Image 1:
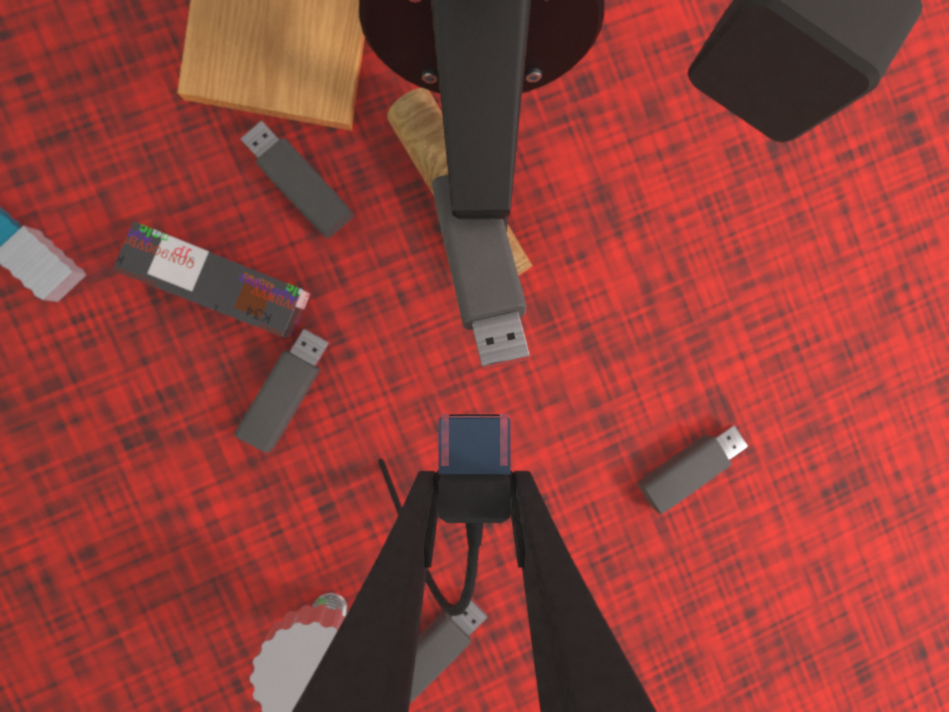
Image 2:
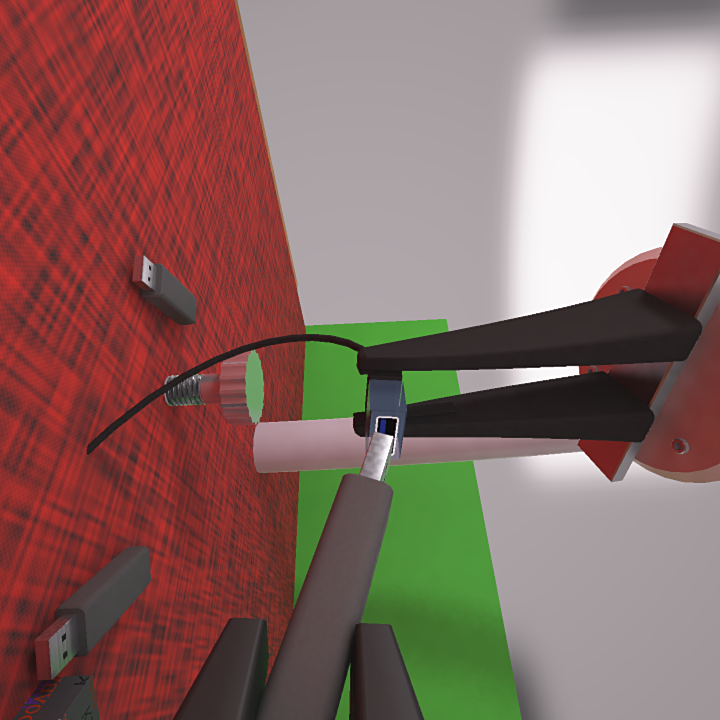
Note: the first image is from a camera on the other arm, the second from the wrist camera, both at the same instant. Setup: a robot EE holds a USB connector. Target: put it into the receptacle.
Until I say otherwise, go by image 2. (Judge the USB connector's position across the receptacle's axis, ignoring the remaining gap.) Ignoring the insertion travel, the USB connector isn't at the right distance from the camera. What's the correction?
Move it farther from the camera.
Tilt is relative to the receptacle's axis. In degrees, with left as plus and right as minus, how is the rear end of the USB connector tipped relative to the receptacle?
+17°
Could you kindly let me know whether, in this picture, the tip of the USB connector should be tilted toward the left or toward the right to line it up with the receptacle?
The tip should be tilted toward the left.
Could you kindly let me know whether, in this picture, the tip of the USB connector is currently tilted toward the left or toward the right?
The tip is tilted toward the right.
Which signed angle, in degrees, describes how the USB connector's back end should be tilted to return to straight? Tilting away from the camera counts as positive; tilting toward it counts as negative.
-11°
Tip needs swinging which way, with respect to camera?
Away from the camera.
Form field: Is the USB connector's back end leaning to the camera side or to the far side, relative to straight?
The back end leans 11° to the far side.
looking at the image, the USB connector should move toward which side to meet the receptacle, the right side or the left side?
the right side
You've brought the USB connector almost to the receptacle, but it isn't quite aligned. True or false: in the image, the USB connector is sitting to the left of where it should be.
True
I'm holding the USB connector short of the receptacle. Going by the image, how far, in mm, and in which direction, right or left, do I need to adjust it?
1.1 mm, right
